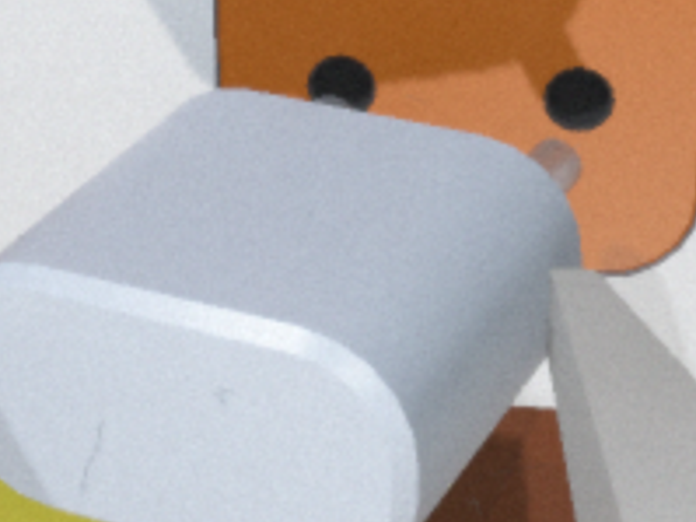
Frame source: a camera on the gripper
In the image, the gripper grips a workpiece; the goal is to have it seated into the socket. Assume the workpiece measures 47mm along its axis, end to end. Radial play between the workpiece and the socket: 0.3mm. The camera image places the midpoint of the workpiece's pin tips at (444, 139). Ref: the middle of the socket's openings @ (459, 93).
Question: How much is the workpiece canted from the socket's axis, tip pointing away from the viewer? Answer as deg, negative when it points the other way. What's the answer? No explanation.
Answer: -3
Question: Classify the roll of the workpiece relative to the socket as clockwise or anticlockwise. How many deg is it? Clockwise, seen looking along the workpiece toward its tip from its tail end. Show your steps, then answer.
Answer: Across its tip, its midline runs from (312, 113) to (583, 167)
Matched to the socket, that would run from (312, 114) to (583, 166)
So it's rolled about 0°
=> 0°
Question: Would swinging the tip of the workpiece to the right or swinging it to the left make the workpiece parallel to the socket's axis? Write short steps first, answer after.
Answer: Tip at (444, 139)
30 mm back along its center line: (278, 310)
If it were straight, that would be at (402, 328)
The difference has a component of 125.6 px to the left
At about 14.52 px/mm, that's 125.6 / 14.52 = 8.7 mm
Its tail end leans asin(8.7 / 30) = 17° that way, so its tip points to the right
=> Left
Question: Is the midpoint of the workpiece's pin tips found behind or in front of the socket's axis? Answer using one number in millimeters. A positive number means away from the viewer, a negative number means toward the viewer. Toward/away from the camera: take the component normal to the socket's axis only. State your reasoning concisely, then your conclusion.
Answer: Tip at (444, 139), socket at (459, 93)
Gap along the axis ≈ 3.4 mm
Pushed straight in, it lands at (448, 121)
Its miss has a component of 29.7 px away from the viewer
Scale that way ≈ 11.32 px/mm
Offset = 29.7 / 11.32 = 2.6 mm
=> +2.6
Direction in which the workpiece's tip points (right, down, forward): [0.45, -0.44, 0.78]
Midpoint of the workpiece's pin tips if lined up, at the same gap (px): (455, 111)
